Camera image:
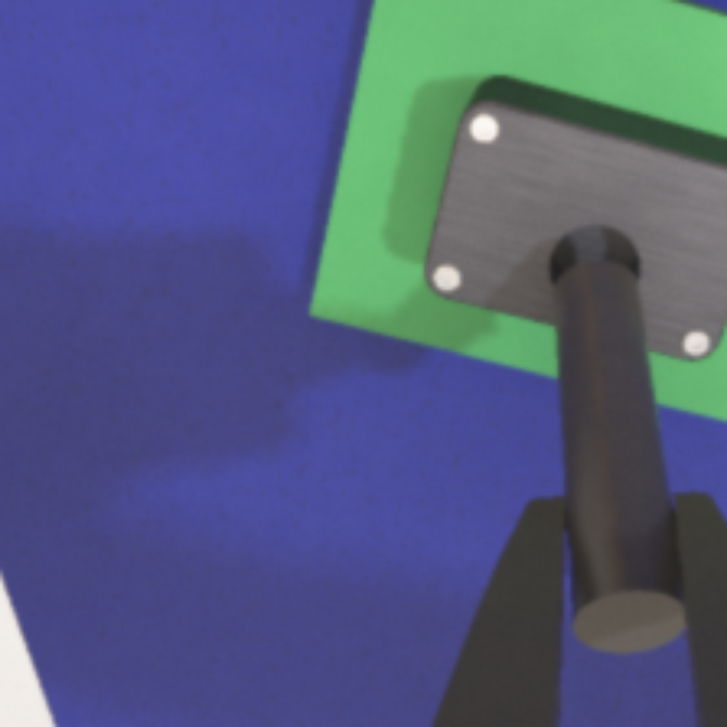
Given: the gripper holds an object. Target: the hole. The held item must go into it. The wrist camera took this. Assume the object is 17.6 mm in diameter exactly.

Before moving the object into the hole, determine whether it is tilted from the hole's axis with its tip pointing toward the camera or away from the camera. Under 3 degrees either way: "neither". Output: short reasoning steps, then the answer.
Tip at (596, 293)
50 mm back along its center line: (617, 495)
If it were straight, that would be at (596, 408)
The difference has a component of 98.1 px away from the camera
At about 5.4 px/mm, that's 98.1 / 5.4 = 18.2 mm
Its tail end leans asin(18.2 / 50) = 21° that way, so its tip points toward the camera
Answer: toward
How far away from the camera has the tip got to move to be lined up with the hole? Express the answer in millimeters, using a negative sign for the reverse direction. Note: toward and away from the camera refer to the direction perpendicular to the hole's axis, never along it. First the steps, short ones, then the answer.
Tip at (596, 293), hole at (595, 268)
Gap along the axis ≈ 13.5 mm
Pushed straight in, it lands at (596, 270)
Its miss has a component of 1.4 px away from the camera
Scale that way ≈ 4.41 px/mm
Offset = 1.4 / 4.41 = 0.3 mm
Answer: -0.3
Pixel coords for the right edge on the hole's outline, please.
(641, 268)
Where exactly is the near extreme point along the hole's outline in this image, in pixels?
(594, 224)
